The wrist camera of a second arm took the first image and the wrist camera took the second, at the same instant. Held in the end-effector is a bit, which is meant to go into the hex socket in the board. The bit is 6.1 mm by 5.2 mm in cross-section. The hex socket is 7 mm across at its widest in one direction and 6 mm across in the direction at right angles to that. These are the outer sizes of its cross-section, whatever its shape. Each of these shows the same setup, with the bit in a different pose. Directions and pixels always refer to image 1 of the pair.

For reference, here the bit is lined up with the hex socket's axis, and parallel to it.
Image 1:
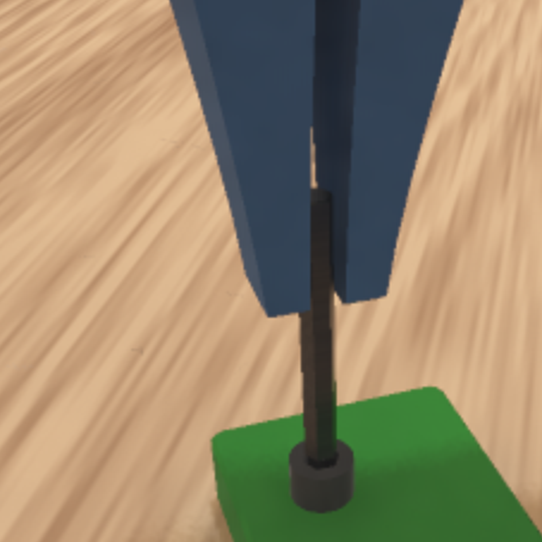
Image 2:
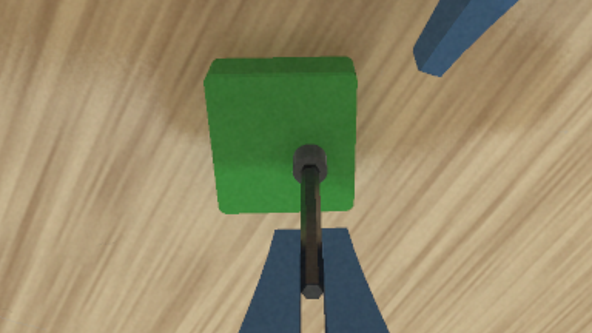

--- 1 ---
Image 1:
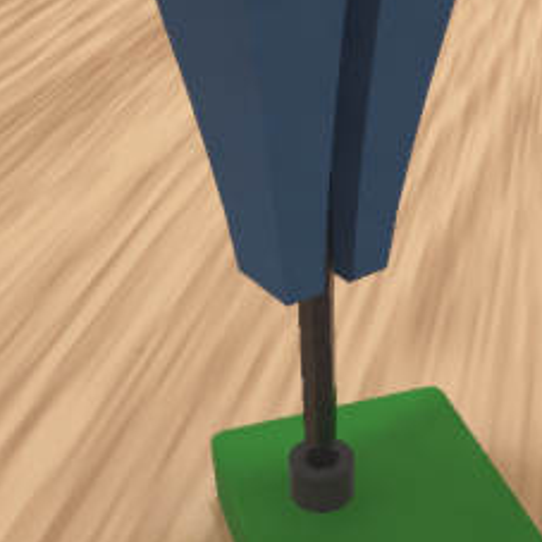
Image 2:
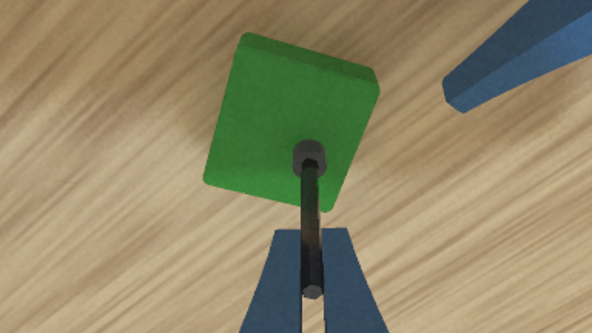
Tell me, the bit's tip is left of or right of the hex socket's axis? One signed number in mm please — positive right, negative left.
0
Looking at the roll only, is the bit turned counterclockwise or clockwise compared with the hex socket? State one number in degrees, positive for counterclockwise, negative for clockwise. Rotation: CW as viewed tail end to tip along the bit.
0
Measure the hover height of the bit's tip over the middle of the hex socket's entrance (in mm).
4 mm

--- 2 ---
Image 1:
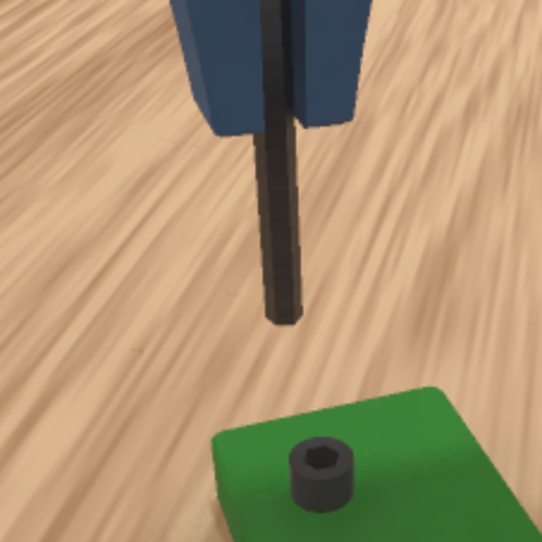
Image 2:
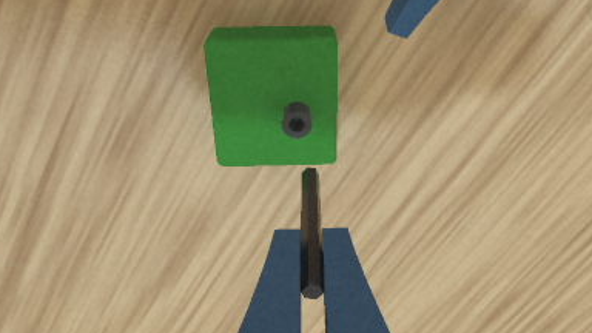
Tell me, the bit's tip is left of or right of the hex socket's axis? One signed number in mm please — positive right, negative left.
-5
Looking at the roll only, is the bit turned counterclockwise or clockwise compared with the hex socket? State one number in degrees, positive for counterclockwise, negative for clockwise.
-11
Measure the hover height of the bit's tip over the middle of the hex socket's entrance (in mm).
30 mm

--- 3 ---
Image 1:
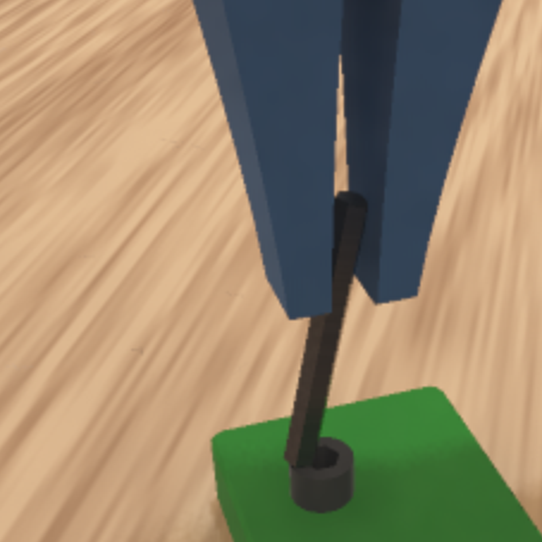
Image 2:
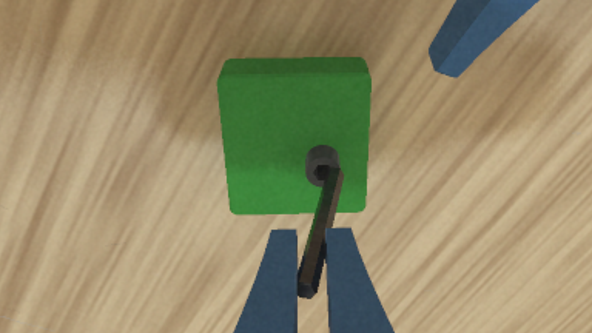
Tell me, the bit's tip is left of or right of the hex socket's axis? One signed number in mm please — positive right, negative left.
-4
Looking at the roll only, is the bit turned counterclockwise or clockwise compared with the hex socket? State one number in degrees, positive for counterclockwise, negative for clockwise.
-2
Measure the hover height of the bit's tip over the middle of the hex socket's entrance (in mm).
1 mm

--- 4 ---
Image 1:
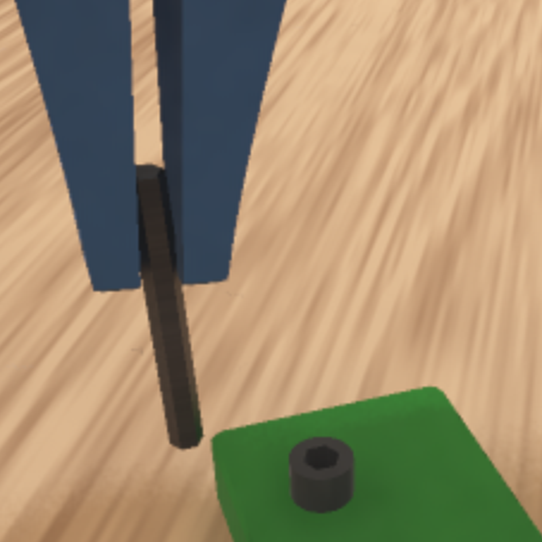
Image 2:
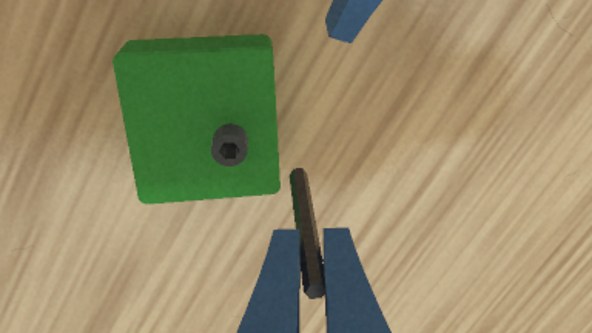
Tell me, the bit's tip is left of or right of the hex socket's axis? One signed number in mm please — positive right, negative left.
-23
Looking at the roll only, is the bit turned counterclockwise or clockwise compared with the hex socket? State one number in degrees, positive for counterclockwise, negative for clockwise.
0
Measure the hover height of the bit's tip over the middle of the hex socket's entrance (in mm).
3 mm
